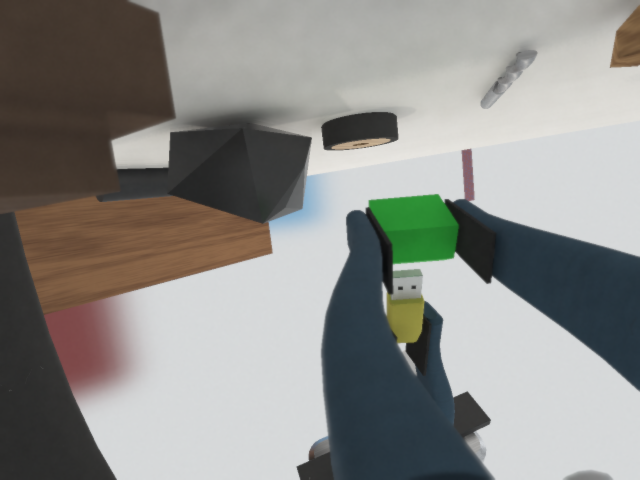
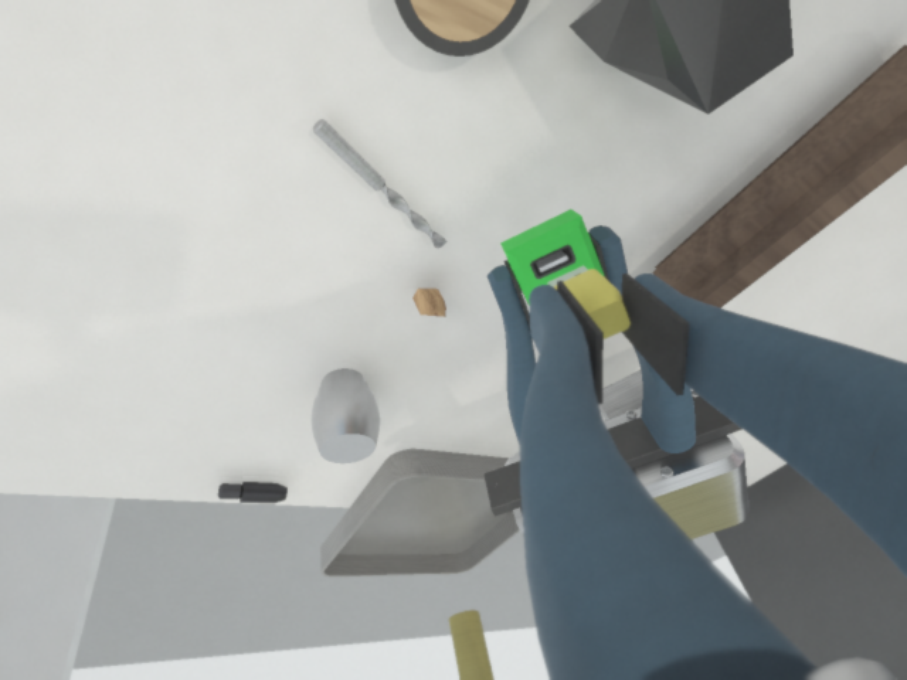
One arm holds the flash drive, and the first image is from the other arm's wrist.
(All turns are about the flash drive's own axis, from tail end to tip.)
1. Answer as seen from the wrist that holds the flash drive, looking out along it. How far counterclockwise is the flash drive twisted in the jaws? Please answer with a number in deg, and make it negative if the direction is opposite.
20
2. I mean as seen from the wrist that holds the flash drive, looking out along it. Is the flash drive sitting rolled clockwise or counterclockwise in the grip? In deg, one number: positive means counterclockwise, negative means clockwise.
20
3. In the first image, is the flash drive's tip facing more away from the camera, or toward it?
toward
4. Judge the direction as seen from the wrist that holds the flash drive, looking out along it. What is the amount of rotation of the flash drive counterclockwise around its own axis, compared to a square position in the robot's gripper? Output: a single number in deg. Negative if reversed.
20
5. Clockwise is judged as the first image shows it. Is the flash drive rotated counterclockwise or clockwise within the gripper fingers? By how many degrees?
clockwise, 20°
